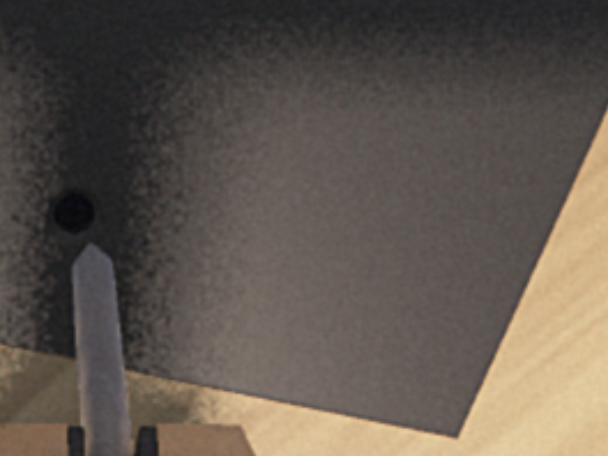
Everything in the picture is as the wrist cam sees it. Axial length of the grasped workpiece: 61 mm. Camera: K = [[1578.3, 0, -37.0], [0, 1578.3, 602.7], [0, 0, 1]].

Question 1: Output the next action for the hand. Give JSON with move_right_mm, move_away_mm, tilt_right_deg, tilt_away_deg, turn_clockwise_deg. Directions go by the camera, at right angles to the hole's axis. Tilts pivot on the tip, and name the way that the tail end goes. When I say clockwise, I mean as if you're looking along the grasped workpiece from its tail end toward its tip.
{"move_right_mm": -0.8, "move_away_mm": -0.1, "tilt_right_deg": 2, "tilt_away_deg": -1, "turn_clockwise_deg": 0}
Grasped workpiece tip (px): (90, 246)
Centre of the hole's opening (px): (75, 216)
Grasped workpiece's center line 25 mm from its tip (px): (104, 412)
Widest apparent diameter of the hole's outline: 42 px
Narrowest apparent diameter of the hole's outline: 40 px
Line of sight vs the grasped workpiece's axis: 23°
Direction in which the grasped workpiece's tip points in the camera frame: [0.03, -0.58, 0.81]
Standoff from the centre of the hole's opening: 5.8 mm
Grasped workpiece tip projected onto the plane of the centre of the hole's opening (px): (85, 216)
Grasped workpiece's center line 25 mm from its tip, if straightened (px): (118, 406)
